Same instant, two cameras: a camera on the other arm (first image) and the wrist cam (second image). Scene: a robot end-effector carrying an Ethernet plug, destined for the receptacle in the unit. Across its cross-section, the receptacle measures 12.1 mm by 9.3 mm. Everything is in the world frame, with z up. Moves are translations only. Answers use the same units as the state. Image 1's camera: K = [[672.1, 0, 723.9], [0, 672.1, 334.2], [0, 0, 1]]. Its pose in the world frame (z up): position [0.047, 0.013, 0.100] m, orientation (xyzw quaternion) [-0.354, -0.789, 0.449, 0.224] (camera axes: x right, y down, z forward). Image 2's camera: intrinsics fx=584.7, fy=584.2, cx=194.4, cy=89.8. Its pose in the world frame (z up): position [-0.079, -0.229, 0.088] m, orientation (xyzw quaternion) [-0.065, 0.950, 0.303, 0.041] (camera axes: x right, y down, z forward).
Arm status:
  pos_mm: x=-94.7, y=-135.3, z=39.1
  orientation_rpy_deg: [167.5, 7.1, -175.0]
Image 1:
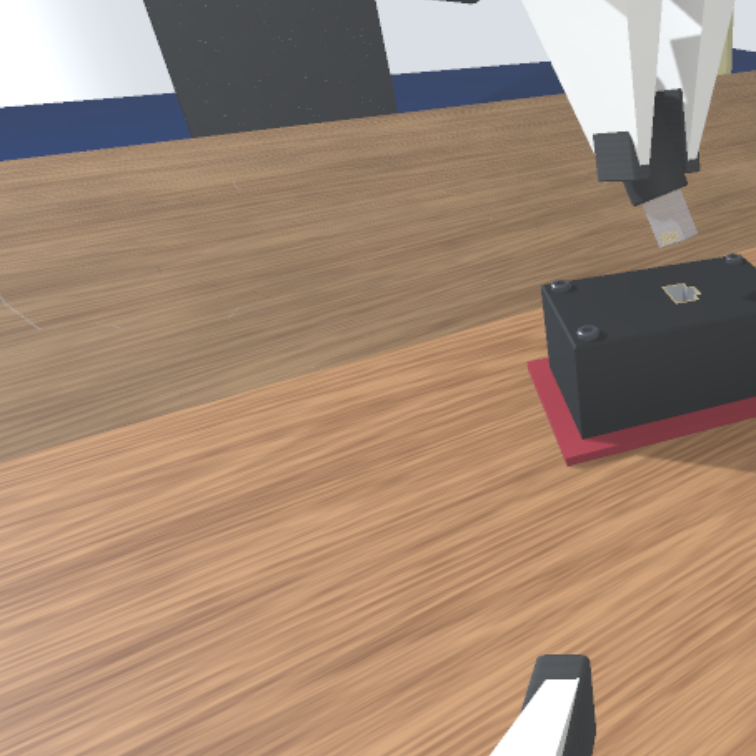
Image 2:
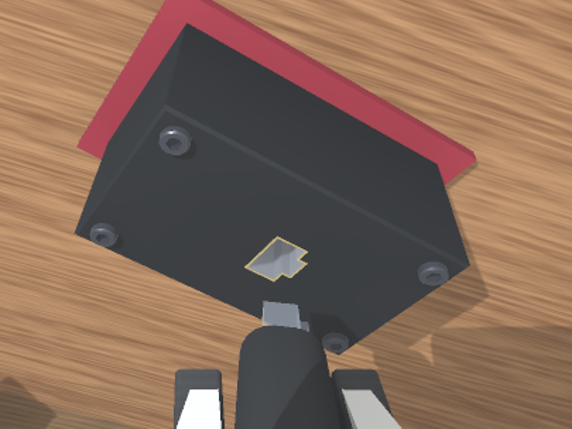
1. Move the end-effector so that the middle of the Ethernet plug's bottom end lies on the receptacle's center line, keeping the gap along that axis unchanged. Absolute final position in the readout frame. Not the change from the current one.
x=-94.2, y=-134.2, z=39.1
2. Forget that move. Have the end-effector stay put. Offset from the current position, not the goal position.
x=0.0, y=0.0, z=0.0
